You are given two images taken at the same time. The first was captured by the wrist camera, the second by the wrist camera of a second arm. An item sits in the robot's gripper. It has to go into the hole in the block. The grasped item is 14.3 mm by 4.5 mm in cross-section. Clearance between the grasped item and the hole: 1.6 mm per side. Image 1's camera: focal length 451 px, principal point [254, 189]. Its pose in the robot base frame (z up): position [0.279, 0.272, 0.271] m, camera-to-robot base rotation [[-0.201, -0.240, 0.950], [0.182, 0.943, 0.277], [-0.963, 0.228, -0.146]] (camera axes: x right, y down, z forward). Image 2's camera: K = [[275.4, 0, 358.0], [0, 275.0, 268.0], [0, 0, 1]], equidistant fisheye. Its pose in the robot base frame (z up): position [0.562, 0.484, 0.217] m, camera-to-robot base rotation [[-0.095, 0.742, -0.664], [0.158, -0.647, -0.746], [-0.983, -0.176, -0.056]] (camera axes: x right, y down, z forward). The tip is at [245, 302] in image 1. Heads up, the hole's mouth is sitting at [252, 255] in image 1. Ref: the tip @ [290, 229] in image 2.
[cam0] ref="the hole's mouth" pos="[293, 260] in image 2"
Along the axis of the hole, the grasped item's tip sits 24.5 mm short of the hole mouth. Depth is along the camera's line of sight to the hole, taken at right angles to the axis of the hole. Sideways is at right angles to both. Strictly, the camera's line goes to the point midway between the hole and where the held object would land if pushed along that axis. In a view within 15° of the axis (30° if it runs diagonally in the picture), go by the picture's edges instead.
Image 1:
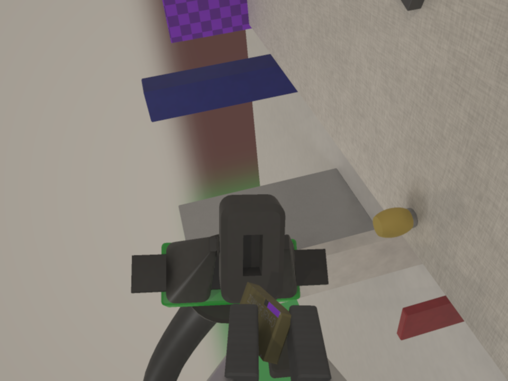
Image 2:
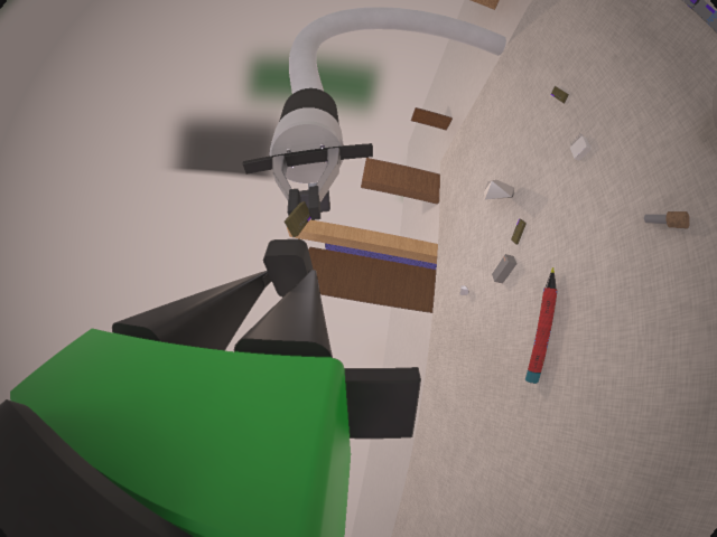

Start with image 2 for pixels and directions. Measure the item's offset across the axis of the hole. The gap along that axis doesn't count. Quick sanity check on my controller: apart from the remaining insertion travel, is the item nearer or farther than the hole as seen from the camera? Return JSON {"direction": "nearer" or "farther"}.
{"direction": "nearer"}
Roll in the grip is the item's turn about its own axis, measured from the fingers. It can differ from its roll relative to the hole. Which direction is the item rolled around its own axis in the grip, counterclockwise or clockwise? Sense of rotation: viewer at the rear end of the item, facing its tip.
clockwise
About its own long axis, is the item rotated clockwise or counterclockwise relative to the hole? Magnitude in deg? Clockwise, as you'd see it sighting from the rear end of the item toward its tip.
clockwise, 22°
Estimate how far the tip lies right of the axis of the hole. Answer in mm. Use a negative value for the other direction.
-7.6
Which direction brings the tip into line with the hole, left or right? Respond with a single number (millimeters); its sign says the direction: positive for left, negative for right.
-7.6
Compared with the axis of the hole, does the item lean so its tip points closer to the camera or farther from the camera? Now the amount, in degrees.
closer, 5°
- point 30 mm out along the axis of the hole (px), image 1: [264, 291]
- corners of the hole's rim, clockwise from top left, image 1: [243, 235], [262, 234], [261, 275], [242, 276]
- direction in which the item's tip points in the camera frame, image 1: [-0.31, -0.08, 0.95]
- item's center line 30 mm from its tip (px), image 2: [305, 210]
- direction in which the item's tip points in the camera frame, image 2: [-0.21, 0.62, -0.76]
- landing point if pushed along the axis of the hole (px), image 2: [283, 253]
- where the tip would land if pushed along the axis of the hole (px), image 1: [239, 272]
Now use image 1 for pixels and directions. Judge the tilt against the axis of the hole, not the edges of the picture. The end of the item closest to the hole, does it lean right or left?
It leans left.
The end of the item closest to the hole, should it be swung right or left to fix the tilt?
It should be swung right.
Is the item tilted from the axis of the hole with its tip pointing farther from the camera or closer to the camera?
farther
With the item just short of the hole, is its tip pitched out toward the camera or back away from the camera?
Back away from the camera
